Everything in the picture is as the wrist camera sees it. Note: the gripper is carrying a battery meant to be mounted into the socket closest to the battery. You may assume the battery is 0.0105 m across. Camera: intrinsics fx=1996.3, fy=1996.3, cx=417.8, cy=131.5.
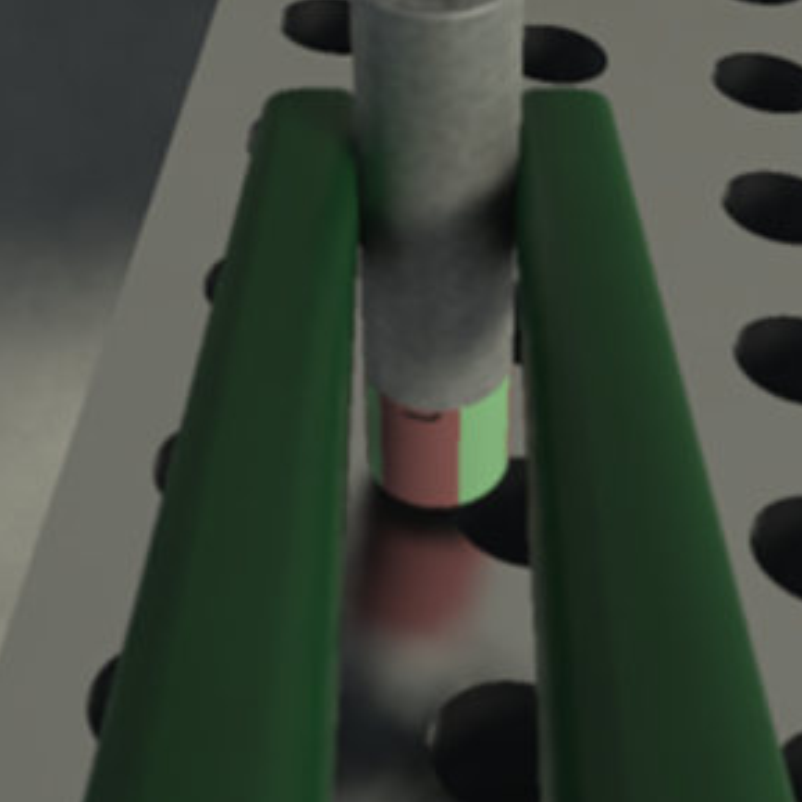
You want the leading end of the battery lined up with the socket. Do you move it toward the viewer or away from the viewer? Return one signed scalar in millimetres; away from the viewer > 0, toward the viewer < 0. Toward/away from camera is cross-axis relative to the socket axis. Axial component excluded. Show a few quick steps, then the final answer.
Tip at (437, 454), socket at (529, 510)
Gap along the axis ≈ 2.1 mm
Pushed straight in, it lands at (434, 475)
Its miss has a component of 18.2 px away from the viewer
Scale that way ≈ 9.38 px/mm
Offset = 18.2 / 9.38 = 1.9 mm
Final answer: -1.9
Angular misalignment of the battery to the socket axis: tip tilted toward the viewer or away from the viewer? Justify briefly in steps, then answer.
Tip at (437, 454)
30 mm back along its center line: (437, 142)
If it were straight, that would be at (488, 114)
The difference has a component of 31.4 px toward the viewer
At about 8.39 px/mm, that's 31.4 / 8.39 = 3.7 mm
Its rear end leans asin(3.7 / 30) = 7° that way, so its tip points away from the viewer
Final answer: away
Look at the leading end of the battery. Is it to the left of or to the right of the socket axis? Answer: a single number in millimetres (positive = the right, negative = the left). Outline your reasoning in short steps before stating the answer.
Tip at (437, 454), socket at (529, 510)
Gap along the axis ≈ 2.1 mm
Pushed straight in, it lands at (434, 475)
Its miss has a component of 99.7 px to the left
Scale that way ≈ 13.59 px/mm
Offset = 99.7 / 13.59 = 7.3 mm
Final answer: -7.3
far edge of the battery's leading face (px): (446, 404)
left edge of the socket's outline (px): (451, 496)
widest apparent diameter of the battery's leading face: 136 px
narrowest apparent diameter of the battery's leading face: 104 px
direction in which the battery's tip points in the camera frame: [0.01, 0.77, 0.64]
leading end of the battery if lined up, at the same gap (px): (533, 490)
